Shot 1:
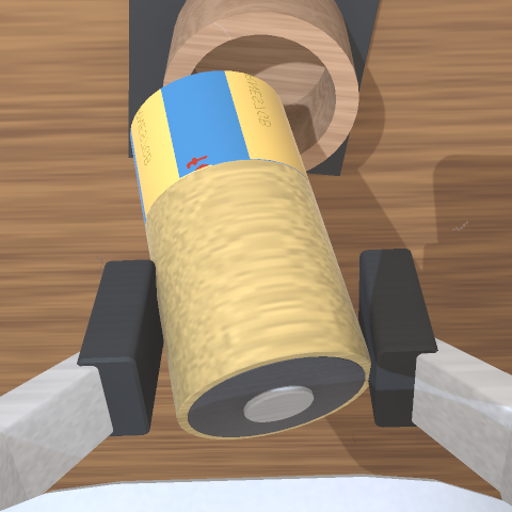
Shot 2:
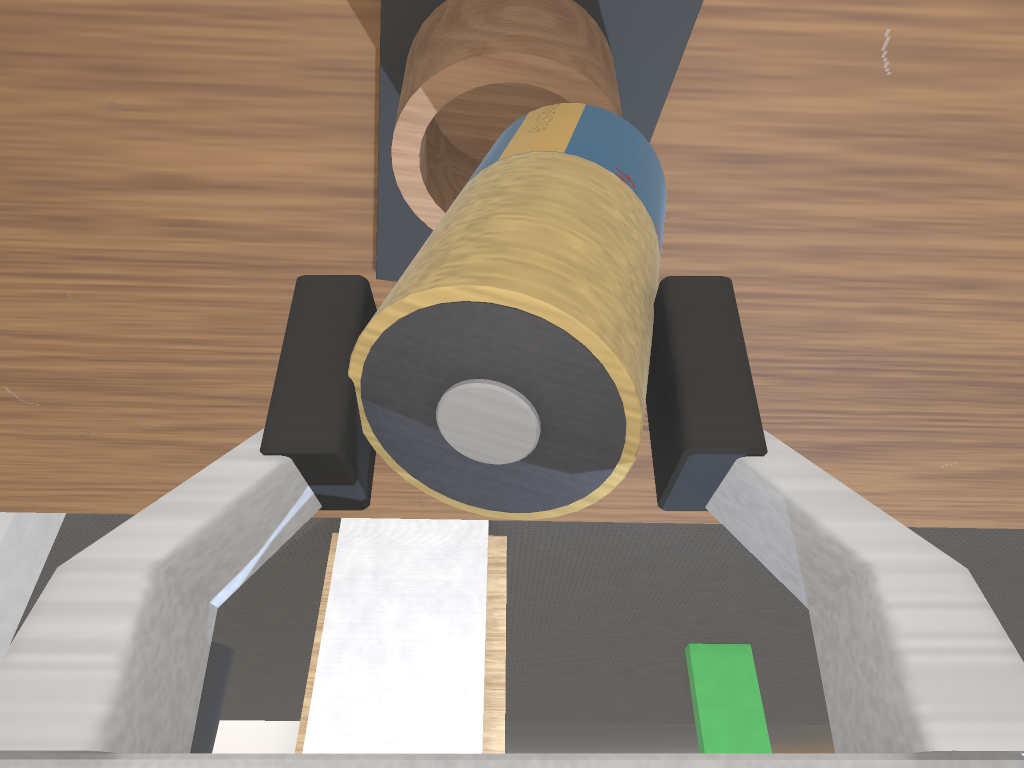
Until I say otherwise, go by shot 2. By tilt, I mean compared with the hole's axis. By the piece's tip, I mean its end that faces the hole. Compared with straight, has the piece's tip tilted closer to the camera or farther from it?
Farther from the camera.
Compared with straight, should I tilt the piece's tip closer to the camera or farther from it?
Closer to the camera.
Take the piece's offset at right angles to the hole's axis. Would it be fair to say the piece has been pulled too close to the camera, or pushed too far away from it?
pushed
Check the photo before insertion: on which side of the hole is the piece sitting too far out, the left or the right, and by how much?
The right, 11.1 mm
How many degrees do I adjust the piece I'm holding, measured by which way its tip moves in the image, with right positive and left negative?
-11°
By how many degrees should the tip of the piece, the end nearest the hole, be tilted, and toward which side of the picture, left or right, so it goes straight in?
11° to the left
